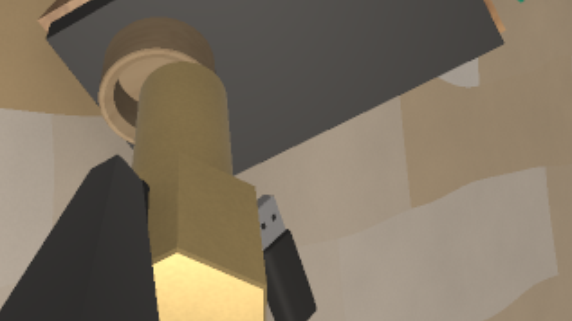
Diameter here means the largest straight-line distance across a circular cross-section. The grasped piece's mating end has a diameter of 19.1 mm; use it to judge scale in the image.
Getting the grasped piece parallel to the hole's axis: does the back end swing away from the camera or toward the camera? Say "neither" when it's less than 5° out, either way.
neither

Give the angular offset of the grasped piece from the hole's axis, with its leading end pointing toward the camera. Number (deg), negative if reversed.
-3

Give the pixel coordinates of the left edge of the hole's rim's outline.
(112, 100)

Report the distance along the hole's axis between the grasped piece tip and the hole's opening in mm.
6 mm

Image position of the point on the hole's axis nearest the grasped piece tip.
(157, 115)

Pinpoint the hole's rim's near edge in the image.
(158, 62)

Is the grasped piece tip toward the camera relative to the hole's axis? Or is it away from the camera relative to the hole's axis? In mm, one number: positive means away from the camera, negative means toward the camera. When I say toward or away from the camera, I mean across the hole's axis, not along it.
-4

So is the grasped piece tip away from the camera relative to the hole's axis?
No

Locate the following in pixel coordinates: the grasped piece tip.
(183, 100)

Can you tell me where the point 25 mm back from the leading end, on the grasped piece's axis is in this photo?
(182, 164)

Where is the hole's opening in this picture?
(157, 101)

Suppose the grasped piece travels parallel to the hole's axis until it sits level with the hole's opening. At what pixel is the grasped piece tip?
(182, 86)
